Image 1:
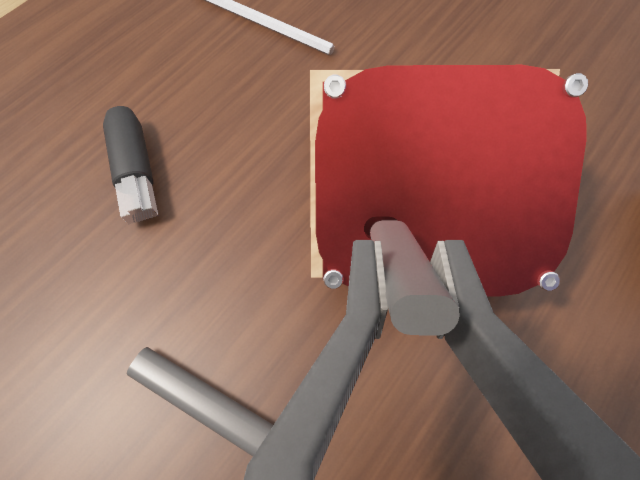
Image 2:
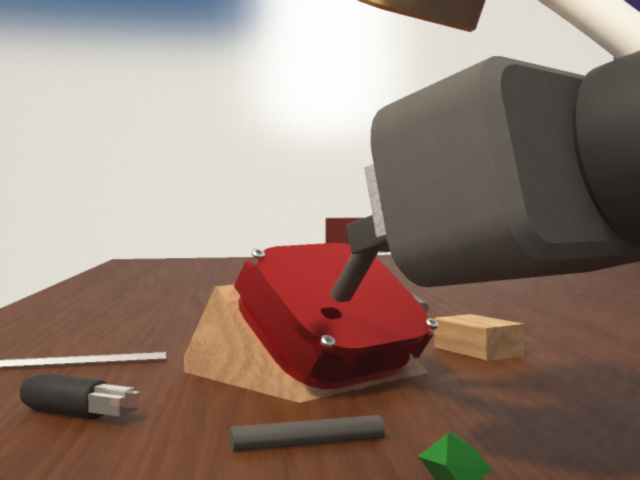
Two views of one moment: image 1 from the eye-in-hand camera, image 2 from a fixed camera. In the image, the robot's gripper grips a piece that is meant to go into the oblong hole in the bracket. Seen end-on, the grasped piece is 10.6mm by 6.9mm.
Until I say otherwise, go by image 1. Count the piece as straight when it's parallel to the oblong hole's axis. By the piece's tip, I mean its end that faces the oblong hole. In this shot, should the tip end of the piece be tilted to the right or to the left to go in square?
It should be tilted to the left.
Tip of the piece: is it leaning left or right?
Right.
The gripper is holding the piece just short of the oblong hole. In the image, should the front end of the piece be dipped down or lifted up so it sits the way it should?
down
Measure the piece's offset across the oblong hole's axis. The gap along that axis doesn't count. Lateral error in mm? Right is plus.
0.9 mm
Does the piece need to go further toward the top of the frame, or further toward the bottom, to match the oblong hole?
Further toward the bottom
